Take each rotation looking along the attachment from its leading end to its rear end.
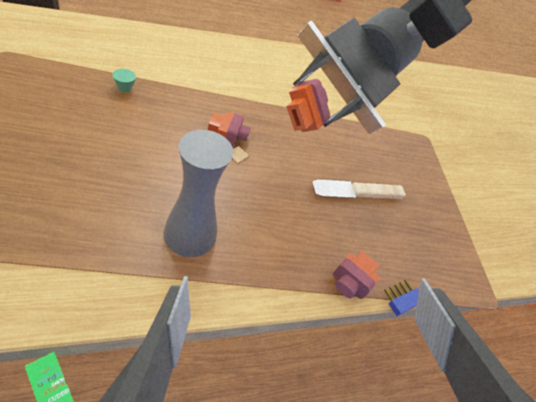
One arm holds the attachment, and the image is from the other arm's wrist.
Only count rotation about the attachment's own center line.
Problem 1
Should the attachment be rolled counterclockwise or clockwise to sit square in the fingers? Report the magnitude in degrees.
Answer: counterclockwise, 24°
